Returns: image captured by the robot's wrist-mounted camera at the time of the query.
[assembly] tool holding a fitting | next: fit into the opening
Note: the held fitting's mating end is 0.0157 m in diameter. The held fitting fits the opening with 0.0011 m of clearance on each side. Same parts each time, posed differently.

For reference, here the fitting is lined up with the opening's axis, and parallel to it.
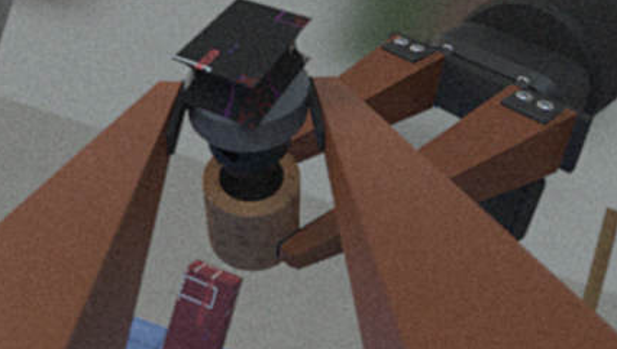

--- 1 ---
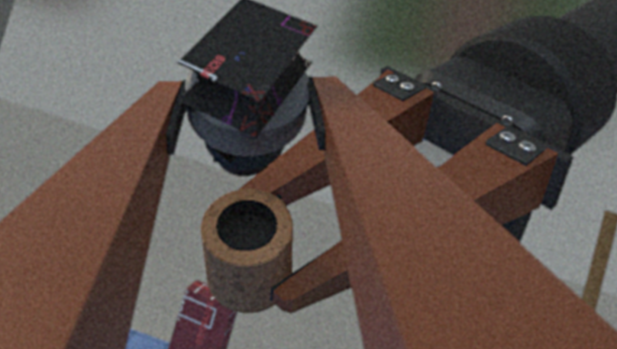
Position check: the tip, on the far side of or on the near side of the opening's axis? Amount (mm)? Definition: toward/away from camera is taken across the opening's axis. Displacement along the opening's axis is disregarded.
2.6 mm to the far side
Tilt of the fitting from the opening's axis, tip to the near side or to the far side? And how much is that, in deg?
6° to the far side
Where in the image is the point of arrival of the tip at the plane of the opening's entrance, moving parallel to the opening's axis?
(247, 217)
